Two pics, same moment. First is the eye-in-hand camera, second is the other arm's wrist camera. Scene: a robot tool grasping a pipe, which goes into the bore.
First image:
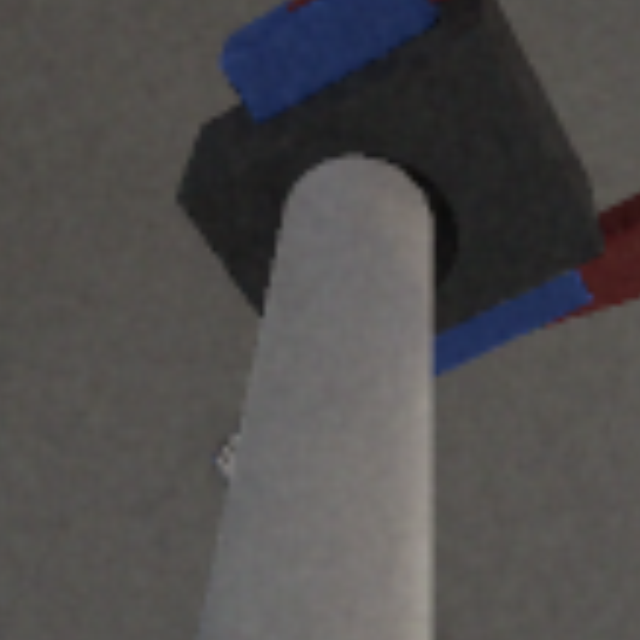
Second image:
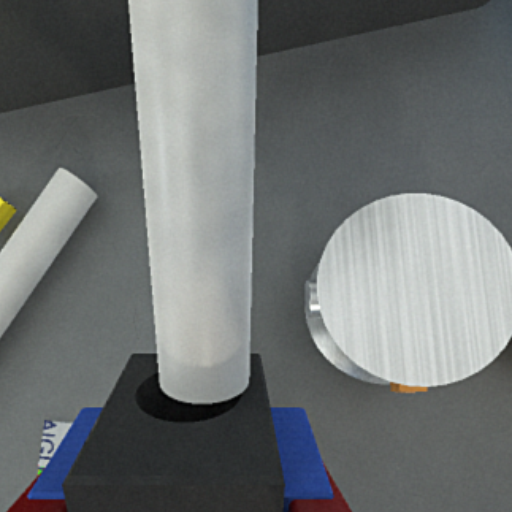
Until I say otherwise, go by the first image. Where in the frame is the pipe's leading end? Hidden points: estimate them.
(356, 227)
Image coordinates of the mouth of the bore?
(370, 239)
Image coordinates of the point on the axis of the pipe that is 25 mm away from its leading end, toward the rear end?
(346, 339)
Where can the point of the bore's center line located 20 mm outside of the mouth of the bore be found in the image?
(363, 324)
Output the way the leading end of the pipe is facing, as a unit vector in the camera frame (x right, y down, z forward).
[0.02, -0.59, 0.81]
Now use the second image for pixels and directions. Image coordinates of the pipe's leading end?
(204, 378)
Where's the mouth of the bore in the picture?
(189, 390)
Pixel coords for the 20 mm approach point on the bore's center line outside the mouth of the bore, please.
(184, 286)
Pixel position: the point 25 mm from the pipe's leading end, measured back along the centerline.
(200, 239)
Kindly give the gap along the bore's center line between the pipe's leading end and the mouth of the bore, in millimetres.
2.6
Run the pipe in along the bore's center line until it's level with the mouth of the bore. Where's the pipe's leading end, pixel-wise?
(205, 390)
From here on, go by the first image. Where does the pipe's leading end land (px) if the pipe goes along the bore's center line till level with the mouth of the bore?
(357, 217)
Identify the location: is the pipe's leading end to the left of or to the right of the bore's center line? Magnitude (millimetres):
1.6 mm left
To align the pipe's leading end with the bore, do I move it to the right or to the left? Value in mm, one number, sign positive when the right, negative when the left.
+1.6
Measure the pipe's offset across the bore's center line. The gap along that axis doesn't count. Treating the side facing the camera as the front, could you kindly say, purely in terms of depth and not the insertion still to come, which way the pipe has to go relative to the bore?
Toward the back
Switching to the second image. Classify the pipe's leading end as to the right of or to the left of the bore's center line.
Right
